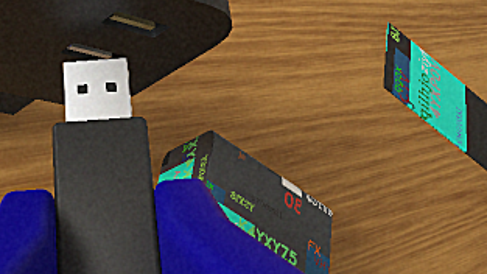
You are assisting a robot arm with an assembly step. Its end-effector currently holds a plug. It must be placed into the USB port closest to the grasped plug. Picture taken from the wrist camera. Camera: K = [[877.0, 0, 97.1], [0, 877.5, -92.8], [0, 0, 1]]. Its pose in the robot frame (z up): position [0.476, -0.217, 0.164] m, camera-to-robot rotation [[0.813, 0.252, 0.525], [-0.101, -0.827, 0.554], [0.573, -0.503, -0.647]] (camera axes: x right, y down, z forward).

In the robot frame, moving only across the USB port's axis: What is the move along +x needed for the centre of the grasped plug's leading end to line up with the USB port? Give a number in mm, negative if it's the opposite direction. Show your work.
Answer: Move right ≈ -0.3 mm, along [0.80, -0.04, 0.59]
Move farther from the camera ≈ 4.3 mm, along [0.59, -0.03, -0.80]
x: -0.3 × 0.8 + 4.3 × 0.59 = 2.3 mm
=> 2.3
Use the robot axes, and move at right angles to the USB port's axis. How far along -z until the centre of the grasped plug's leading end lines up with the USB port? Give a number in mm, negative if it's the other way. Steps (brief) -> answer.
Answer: Move right ≈ -0.3 mm, along [0.80, -0.04, 0.59]
Move farther from the camera ≈ 4.3 mm, along [0.59, -0.03, -0.80]
z: -0.3 × 0.59 + 4.3 × -0.8 = -3.6 mm
=> 3.6
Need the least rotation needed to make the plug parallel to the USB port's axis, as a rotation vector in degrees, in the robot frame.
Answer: [-2, 0, -1]
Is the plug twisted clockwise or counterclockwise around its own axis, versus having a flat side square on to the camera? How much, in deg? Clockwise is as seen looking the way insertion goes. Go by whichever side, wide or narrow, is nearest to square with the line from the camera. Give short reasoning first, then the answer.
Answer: Across its tip, its midline runs from (63, 66) to (126, 61)
Square to the camera, that would run from (63, 66) to (126, 61)
So it's rolled about 0°
=> 0°
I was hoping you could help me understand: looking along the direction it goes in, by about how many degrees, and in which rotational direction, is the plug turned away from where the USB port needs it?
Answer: 37° counterclockwise
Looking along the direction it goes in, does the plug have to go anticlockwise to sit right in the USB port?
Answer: No
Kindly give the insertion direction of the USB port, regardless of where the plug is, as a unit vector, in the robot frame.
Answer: [0.05, 1.00, 0.00]
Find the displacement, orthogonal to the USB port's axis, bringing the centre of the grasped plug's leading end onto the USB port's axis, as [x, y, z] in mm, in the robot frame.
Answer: [2.3, -0.1, -3.6]
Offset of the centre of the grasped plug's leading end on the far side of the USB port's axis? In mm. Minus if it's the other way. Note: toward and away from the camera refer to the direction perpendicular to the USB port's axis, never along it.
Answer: -4.3
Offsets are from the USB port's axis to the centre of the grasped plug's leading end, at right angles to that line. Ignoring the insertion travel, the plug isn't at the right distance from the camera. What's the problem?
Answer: It's too close to the camera.
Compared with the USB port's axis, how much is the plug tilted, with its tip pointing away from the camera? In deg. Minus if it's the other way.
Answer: -2
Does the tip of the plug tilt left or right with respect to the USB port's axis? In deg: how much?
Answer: 0°
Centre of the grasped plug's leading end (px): (95, 64)
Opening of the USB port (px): (92, 54)
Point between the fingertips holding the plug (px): (107, 248)
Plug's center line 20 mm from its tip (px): (102, 169)
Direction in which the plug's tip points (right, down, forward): [-0.07, -0.83, 0.55]
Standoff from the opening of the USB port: 4.1 mm
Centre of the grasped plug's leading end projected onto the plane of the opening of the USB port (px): (93, 44)
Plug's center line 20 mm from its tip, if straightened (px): (102, 168)
